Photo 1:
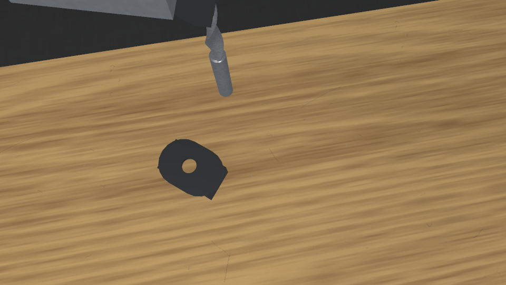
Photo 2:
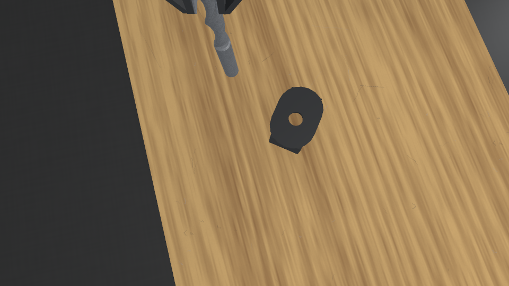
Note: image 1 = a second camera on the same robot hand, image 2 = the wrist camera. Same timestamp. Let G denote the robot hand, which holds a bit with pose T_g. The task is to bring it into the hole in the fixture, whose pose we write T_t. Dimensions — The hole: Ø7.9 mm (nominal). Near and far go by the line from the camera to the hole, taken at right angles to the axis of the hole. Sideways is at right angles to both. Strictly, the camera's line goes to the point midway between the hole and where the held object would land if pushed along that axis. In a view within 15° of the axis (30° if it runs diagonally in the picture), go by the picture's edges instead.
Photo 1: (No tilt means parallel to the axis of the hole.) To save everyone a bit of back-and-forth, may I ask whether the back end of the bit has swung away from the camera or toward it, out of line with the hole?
Away
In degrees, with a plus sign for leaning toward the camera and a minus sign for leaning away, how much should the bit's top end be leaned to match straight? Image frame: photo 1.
+4°
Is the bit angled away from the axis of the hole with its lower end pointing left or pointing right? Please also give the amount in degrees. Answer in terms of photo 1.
1° right
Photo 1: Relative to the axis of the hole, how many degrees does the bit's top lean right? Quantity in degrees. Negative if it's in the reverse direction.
-1
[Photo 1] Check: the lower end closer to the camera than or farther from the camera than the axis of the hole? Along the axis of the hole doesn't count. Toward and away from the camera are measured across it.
Farther
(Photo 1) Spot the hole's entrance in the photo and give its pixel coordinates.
(188, 165)
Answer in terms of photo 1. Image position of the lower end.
(226, 91)
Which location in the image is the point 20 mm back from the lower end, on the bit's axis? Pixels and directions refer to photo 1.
(220, 68)
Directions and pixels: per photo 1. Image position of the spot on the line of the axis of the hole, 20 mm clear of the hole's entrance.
(180, 157)
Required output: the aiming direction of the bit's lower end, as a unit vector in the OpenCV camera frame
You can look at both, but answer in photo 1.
[0.03, 0.32, 0.95]
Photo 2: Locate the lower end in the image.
(231, 71)
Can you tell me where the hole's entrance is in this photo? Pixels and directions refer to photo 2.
(295, 118)
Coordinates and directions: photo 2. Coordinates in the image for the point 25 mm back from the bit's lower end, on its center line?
(223, 48)
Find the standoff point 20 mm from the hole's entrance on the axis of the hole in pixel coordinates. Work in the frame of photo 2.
(300, 107)
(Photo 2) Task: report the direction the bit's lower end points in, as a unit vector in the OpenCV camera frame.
[0.06, 0.15, 0.99]
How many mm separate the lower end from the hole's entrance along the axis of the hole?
24 mm
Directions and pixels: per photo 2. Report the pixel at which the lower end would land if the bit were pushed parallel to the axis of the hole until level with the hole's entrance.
(235, 88)
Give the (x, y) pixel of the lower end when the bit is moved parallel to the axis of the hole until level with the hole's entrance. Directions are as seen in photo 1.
(229, 109)
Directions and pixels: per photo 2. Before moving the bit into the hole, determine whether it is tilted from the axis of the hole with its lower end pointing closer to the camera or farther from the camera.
Farther
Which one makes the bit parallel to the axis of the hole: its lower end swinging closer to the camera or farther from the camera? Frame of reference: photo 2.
Closer
